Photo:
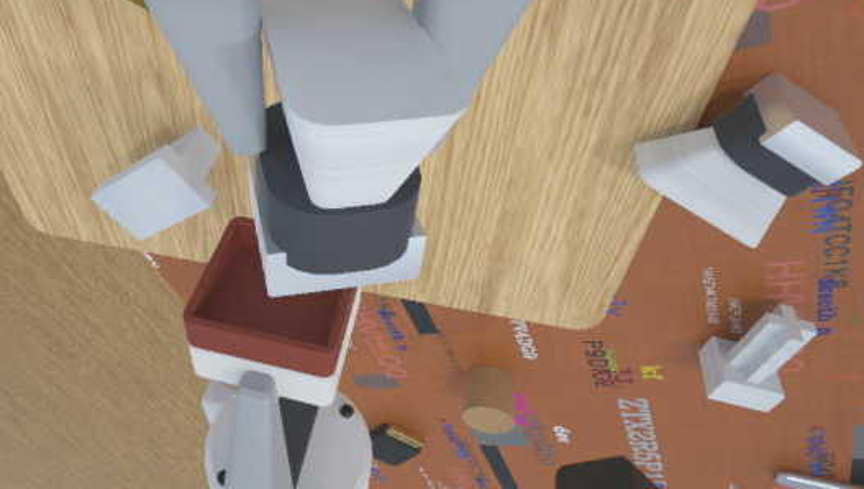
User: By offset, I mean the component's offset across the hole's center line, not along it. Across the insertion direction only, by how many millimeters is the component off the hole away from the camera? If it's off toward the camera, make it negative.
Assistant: -13 mm

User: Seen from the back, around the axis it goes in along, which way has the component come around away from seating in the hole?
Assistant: Counterclockwise

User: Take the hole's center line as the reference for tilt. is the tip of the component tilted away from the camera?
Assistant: no

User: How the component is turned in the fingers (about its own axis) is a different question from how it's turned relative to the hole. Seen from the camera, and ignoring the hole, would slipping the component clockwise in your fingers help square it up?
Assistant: Yes

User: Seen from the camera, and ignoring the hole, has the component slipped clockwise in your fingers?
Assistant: No

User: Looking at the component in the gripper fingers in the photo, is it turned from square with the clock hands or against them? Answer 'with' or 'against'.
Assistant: against

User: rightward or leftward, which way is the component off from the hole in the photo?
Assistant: rightward
